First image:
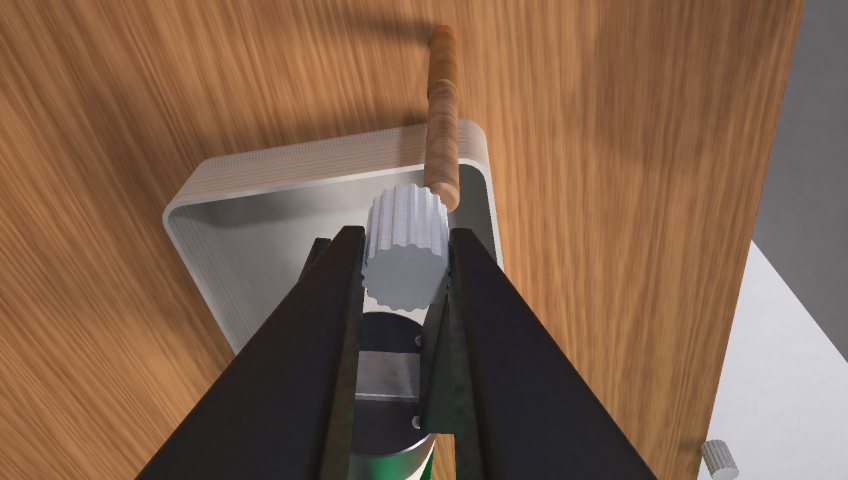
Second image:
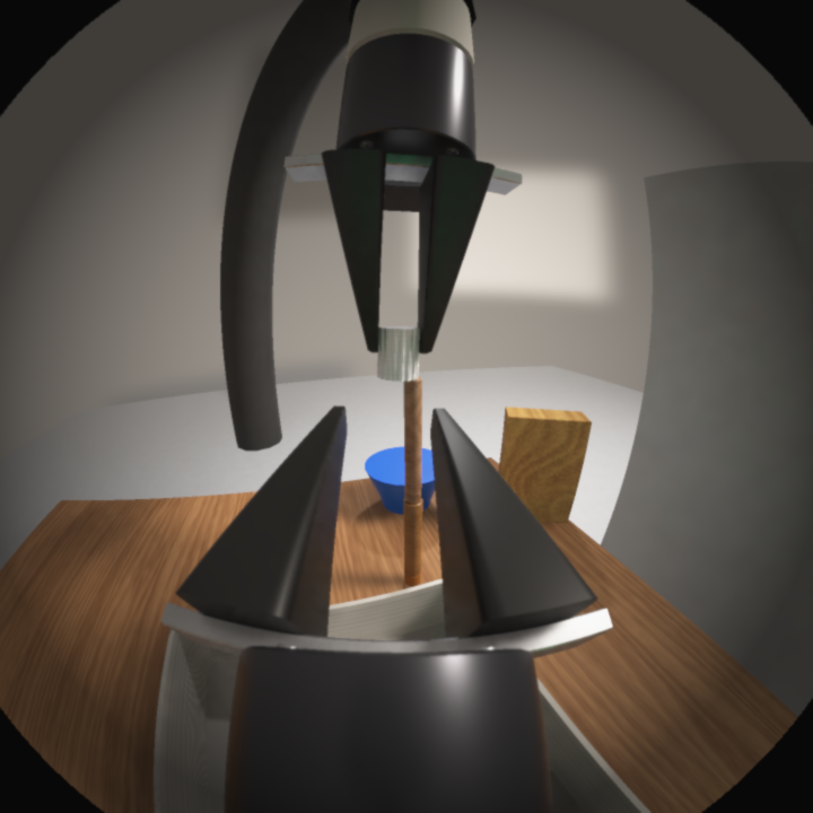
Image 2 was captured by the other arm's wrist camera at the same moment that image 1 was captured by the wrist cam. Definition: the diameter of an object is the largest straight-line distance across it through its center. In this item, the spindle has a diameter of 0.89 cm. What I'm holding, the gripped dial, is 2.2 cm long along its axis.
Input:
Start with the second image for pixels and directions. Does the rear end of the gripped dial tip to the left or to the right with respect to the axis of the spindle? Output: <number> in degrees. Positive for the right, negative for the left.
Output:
3

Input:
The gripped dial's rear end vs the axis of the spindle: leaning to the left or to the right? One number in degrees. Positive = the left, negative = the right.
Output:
-3

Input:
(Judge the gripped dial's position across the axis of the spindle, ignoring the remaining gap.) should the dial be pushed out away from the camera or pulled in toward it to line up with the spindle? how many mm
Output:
pushed out away from the camera, 5 mm
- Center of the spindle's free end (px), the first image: [440, 201]
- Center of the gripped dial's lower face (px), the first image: [408, 216]
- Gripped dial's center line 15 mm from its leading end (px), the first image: [407, 256]
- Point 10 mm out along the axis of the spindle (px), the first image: [440, 225]
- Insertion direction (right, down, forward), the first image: [0.02, -0.58, 0.82]
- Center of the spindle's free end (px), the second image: [412, 376]
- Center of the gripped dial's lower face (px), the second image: [397, 376]
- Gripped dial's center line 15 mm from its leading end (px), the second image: [398, 343]
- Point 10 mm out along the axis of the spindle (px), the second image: [412, 355]
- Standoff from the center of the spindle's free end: 1 mm
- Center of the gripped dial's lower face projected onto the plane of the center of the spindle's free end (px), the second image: [397, 379]
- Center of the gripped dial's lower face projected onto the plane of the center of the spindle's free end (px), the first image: [408, 214]

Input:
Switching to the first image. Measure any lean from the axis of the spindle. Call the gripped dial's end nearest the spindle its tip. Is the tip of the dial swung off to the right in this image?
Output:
No.
